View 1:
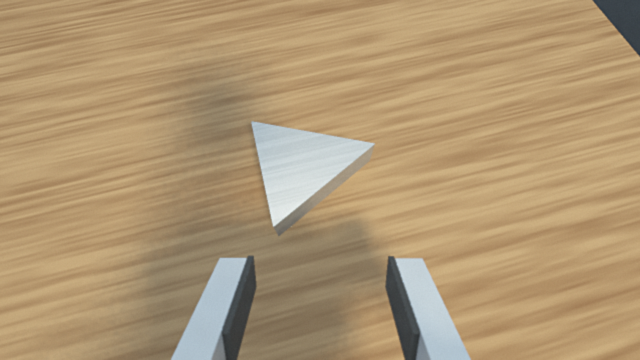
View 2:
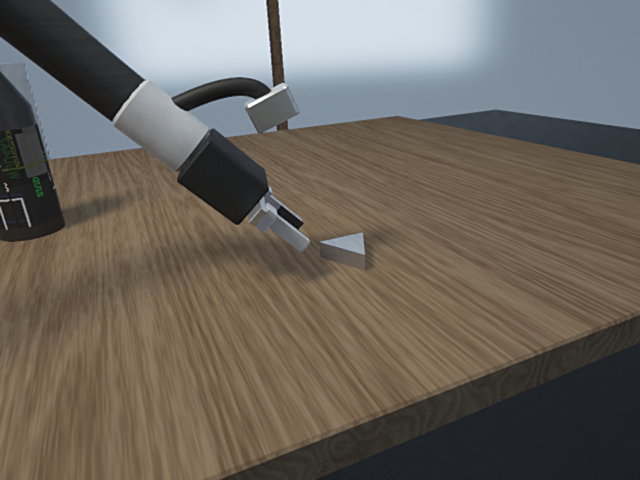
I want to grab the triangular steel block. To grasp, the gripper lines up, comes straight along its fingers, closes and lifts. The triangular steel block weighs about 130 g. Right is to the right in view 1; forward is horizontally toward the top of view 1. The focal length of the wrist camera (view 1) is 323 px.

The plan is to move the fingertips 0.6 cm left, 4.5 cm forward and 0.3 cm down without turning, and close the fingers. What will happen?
The fingers miss it, and close on air.

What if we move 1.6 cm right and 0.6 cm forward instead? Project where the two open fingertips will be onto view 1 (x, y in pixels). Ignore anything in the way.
(309, 249) and (437, 249)

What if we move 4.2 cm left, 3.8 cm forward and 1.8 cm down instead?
(163, 175) and (261, 175)
